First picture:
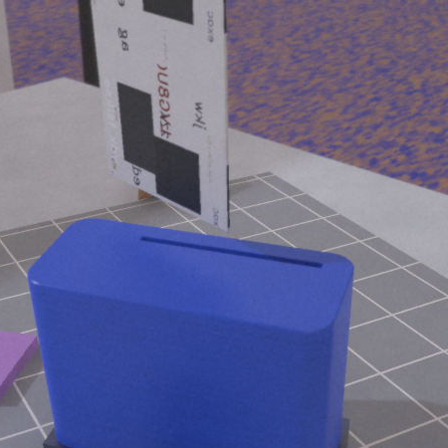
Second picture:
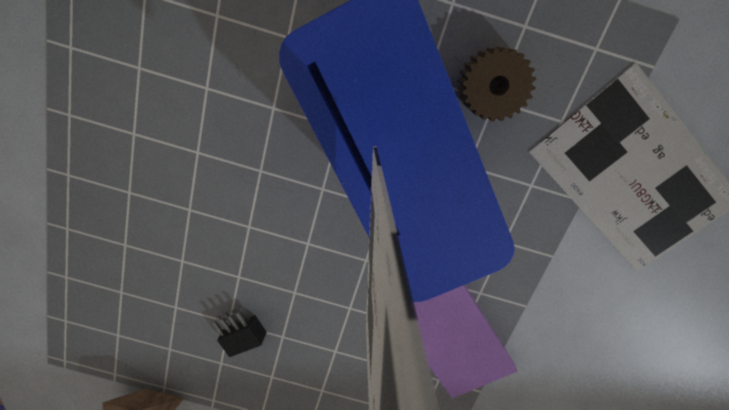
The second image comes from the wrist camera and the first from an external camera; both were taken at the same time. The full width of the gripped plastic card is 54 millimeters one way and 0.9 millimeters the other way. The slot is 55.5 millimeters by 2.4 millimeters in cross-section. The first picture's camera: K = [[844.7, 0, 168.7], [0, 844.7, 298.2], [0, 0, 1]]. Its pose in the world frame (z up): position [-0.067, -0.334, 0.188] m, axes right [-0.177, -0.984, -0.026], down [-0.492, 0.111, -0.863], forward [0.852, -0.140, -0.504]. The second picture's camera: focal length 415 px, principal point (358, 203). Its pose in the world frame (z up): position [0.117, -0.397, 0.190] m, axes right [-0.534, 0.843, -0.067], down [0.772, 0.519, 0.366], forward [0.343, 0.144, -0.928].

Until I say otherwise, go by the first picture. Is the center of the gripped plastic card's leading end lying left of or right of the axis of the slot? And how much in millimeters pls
17.9 mm left
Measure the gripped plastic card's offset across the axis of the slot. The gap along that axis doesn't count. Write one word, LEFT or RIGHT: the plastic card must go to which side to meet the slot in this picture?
RIGHT
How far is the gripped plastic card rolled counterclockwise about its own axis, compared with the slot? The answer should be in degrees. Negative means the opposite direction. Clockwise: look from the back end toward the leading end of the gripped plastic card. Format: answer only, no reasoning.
-28
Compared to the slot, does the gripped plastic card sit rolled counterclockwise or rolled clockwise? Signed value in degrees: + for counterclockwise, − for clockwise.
-28
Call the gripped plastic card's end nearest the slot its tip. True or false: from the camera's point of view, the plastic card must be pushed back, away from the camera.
False
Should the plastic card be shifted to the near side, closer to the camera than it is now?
Yes
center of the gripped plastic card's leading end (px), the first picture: (165, 201)
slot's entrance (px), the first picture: (228, 251)
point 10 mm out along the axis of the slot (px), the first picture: (227, 221)
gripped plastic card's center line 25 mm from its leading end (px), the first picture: (160, 122)
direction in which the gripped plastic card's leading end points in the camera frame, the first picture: [0.06, 0.82, 0.57]
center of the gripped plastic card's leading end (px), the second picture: (370, 242)
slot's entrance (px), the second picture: (356, 156)
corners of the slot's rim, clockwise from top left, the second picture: (306, 65), (314, 61), (400, 234), (392, 237)
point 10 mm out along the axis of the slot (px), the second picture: (356, 164)
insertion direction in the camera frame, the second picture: [-0.01, -0.33, 0.94]
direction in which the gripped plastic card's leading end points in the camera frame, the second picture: [-0.01, -0.33, 0.94]
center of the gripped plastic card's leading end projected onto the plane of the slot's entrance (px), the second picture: (369, 227)
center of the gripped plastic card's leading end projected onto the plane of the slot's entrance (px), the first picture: (167, 230)
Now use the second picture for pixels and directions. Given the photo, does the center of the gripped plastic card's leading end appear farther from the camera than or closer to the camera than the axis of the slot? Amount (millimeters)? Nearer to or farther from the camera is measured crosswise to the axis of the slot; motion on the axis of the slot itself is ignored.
22.2 mm farther
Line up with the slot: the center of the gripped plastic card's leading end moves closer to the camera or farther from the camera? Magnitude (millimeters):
22.2 mm closer
